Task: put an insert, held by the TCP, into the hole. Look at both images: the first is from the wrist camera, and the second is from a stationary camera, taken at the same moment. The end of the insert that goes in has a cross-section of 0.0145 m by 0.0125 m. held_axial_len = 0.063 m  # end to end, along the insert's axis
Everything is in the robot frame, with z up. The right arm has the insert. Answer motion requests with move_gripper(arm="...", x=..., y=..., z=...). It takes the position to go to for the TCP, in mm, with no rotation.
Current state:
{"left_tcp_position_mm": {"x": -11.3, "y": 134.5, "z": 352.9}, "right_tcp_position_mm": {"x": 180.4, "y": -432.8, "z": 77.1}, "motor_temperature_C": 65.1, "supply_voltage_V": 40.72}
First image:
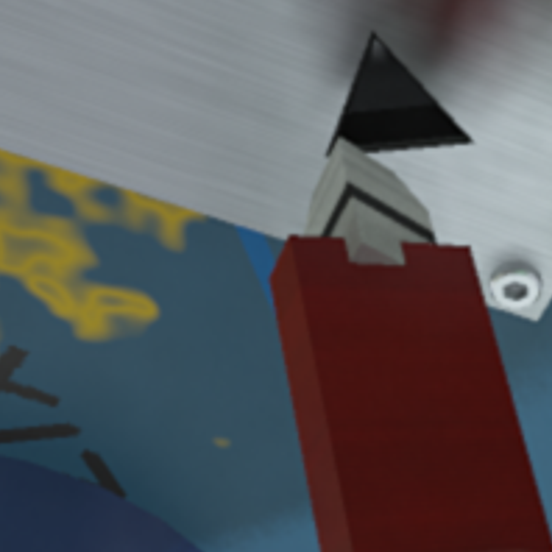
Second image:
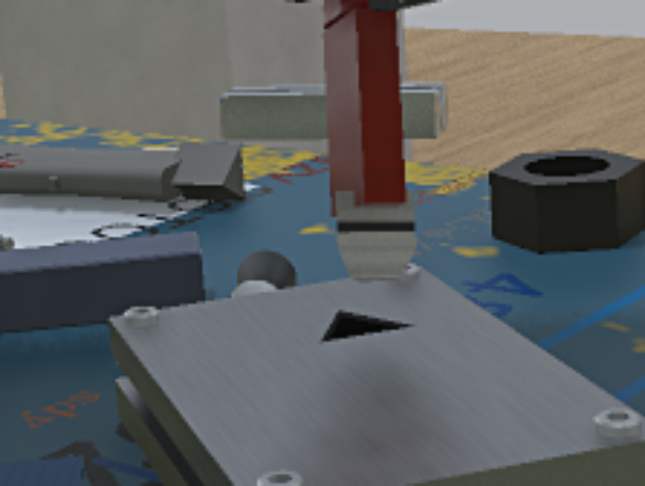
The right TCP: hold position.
move_gripper(arm="right", x=180.4, y=-432.8, z=77.1)
